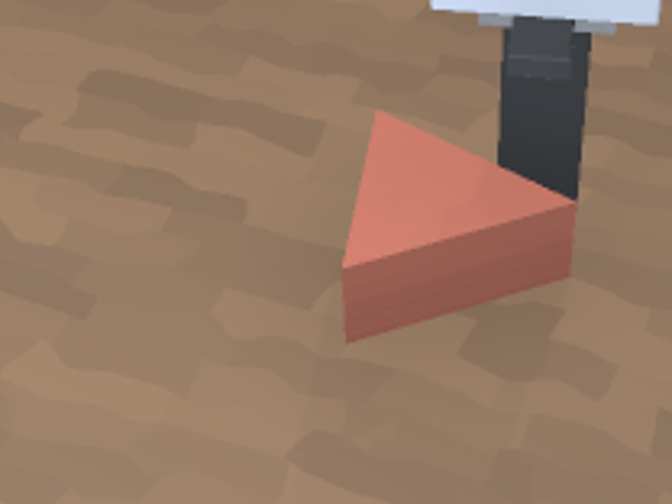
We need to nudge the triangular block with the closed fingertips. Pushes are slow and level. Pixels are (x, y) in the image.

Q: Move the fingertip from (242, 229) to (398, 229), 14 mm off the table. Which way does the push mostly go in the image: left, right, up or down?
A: right

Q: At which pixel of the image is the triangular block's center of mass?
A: (431, 228)

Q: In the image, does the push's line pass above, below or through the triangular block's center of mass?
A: Through it

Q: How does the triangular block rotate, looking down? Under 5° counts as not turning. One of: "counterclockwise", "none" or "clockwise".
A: none
